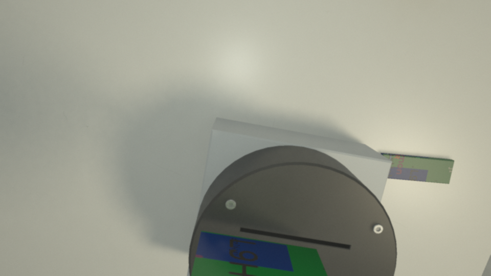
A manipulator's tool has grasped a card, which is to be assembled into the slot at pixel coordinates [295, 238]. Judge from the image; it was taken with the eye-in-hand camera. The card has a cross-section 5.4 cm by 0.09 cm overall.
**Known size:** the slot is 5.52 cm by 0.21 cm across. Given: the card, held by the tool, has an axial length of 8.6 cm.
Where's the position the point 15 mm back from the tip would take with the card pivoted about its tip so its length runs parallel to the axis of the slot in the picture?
[261, 257]
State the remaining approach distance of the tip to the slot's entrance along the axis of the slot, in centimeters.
0.9 cm
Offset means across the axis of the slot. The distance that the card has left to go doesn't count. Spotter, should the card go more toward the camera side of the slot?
No
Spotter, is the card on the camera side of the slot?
Yes
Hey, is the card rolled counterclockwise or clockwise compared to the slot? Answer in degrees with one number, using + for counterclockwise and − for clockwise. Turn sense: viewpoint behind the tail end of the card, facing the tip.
0
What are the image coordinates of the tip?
[259, 240]
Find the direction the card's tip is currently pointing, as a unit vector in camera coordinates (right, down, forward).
[-0.03, -0.21, 0.98]
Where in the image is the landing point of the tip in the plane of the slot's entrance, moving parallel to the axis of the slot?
[258, 231]
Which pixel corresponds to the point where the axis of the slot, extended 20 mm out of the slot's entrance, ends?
[302, 260]
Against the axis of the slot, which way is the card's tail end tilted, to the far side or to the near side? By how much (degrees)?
0°
